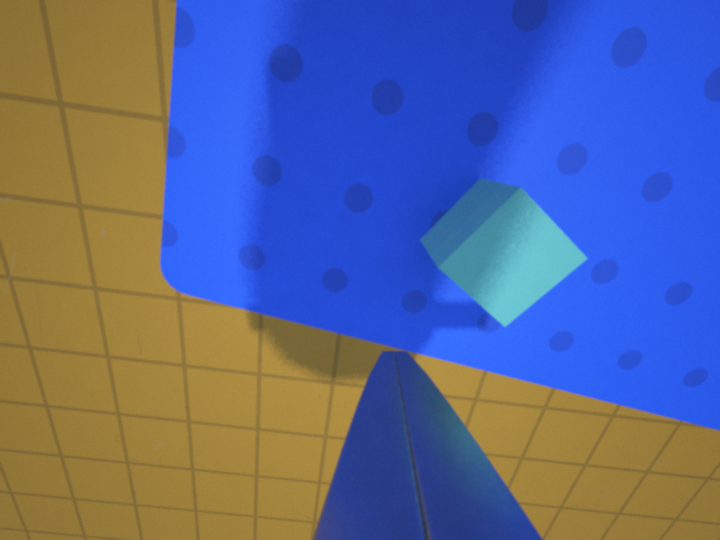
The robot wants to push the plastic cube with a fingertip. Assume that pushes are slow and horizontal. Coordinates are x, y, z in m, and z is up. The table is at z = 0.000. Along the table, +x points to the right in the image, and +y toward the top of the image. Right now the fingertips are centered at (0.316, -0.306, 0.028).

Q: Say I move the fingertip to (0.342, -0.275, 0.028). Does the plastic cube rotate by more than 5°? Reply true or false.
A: false
